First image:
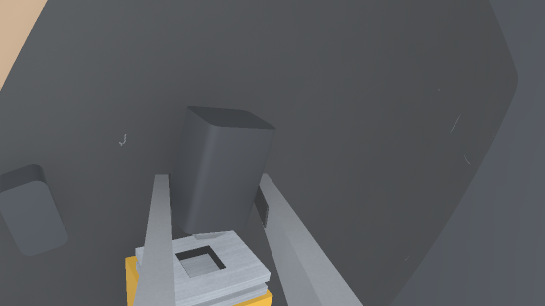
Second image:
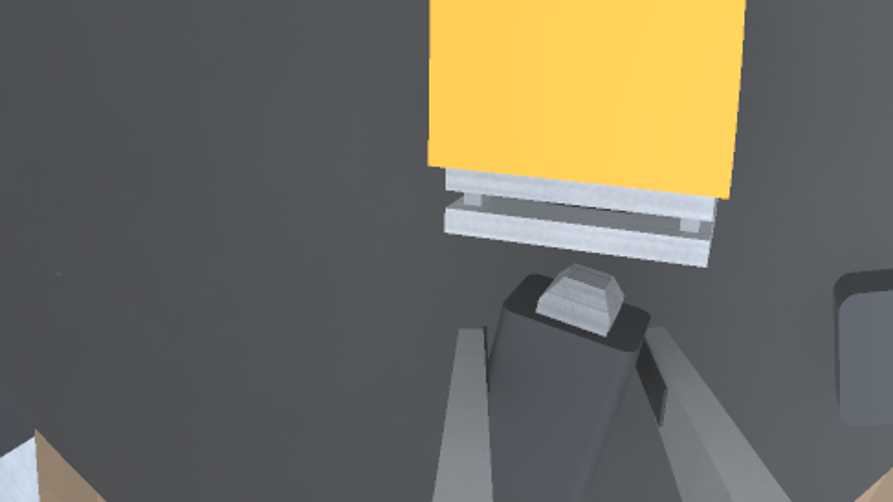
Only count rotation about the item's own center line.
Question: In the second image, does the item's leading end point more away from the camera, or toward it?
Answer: toward
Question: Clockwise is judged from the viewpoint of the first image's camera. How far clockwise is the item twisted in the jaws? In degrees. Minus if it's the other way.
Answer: -22
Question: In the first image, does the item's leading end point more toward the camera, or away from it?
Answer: away
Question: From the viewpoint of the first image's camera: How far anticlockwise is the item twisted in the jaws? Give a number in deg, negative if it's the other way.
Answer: 22
